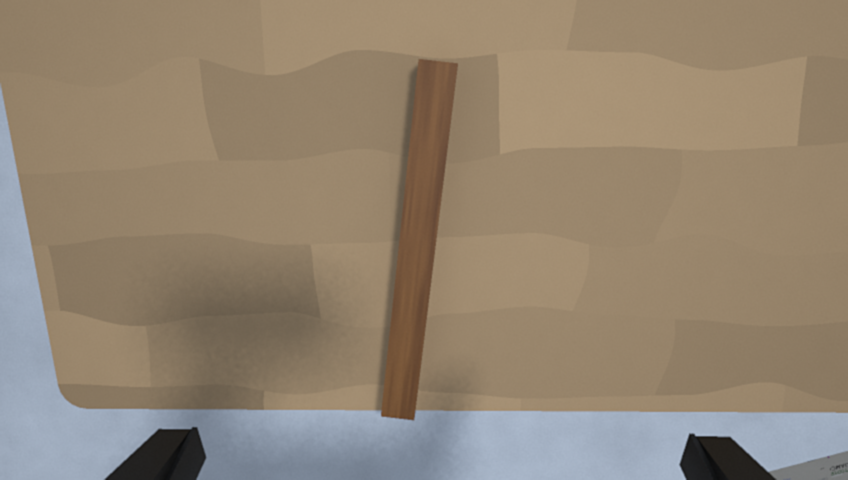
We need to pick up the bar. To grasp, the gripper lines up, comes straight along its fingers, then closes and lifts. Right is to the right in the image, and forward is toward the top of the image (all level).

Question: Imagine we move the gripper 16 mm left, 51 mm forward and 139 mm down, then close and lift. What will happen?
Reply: It's held firmly, and lifts cleanly.
